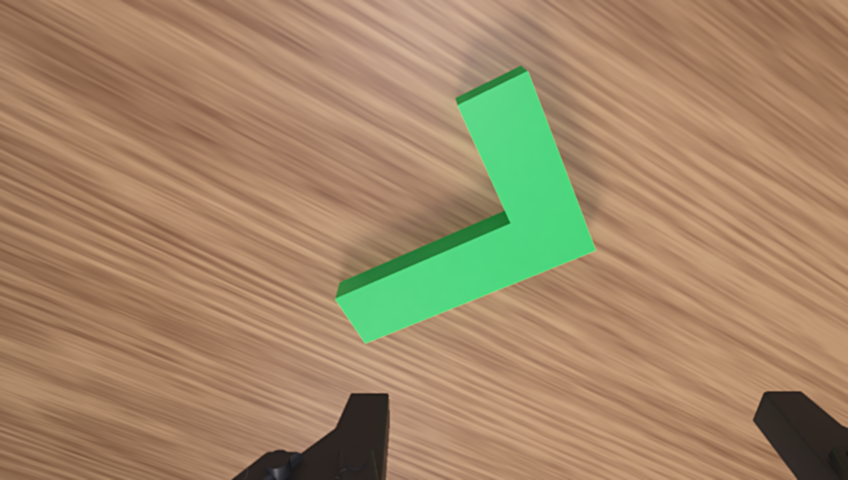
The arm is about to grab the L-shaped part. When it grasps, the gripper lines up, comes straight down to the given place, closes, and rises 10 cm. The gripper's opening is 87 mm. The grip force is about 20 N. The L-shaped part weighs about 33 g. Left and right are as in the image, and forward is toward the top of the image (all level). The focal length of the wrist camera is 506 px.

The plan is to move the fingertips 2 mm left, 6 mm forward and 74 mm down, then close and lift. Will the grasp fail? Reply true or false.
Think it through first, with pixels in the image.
Open fingertips: (395, 243) and (636, 242)
Their height above the table: 6 mm
Way in: clear.
The fingers overlap it by 6 mm from their tips.
Width at the pads: 46 mm
Once gripped, the pads press on it about 25° from head-on.
Weight: about 33 g
Center of mass: (477, 231), 14 mm horizontally from the middle of where it's gripped
The pads can hold that.
Answer: false

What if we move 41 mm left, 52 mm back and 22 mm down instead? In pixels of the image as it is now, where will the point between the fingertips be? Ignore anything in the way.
(407, 476)

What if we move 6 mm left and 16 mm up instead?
(565, 464)

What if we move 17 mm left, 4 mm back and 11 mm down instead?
(493, 385)

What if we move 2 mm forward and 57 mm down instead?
(529, 277)

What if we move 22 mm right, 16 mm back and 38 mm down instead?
(602, 355)

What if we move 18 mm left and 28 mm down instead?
(483, 334)
